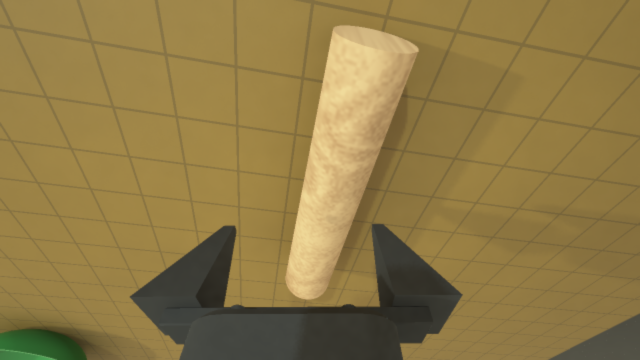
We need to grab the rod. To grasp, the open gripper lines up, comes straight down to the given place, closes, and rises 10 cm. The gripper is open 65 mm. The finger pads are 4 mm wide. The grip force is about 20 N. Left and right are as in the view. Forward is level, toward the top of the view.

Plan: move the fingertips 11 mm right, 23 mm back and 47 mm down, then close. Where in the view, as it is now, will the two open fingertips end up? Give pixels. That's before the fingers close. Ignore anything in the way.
(275, 195) and (373, 194)

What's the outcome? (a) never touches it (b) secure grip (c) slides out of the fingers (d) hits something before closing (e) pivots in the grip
b

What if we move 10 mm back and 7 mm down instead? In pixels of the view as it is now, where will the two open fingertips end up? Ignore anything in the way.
(242, 229) and (367, 228)

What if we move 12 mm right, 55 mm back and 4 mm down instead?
(274, 280) and (380, 280)

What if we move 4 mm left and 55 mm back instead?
(247, 287) and (354, 286)

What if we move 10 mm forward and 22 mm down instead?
(242, 183) and (368, 182)
